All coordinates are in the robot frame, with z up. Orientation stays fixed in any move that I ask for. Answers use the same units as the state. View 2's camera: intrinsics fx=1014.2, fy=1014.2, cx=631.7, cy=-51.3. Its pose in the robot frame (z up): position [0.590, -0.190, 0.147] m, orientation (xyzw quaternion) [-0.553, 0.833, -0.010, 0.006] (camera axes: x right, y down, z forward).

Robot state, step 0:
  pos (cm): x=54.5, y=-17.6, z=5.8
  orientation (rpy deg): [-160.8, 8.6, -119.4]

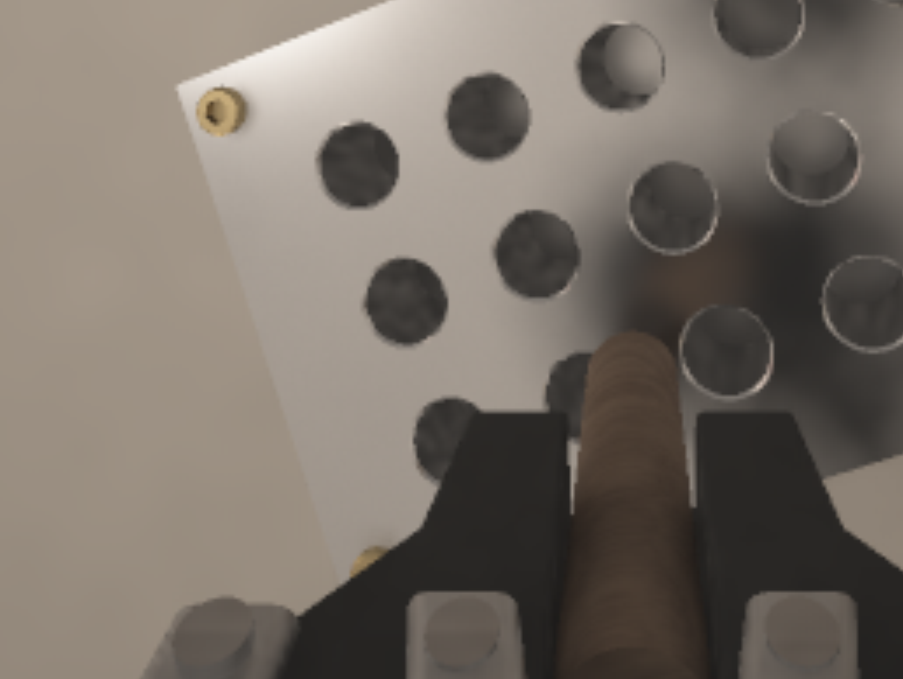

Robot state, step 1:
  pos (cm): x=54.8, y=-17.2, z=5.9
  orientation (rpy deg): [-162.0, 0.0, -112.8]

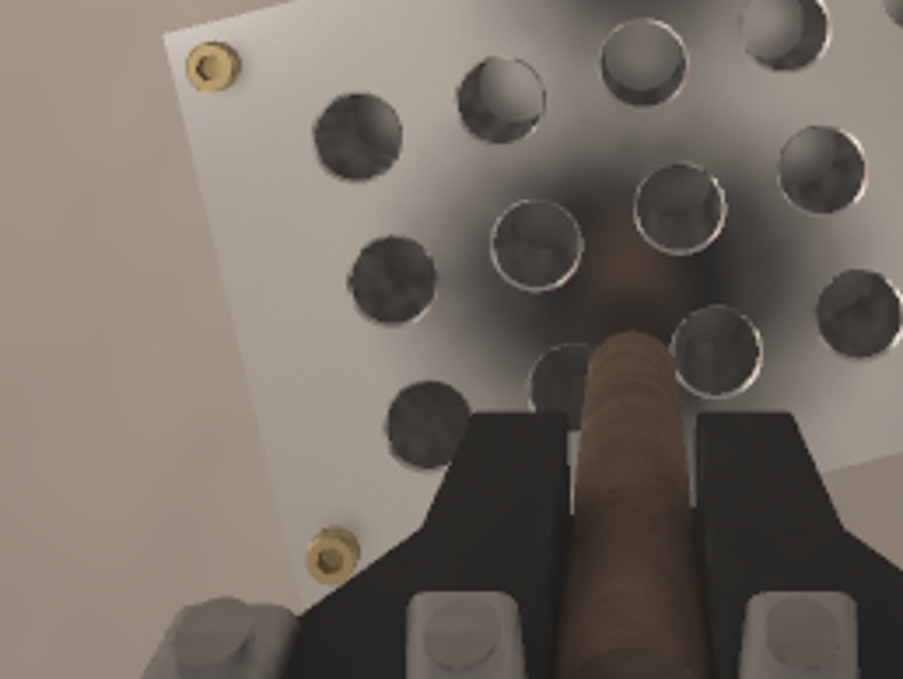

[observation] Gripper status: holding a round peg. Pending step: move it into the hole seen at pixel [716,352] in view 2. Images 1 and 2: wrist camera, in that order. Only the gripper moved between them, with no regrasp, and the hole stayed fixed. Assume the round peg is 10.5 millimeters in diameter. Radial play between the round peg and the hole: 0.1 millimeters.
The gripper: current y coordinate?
-17.2 cm
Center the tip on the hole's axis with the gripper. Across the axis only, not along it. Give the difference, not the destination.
x=-0.4, y=-1.0, z=0.0
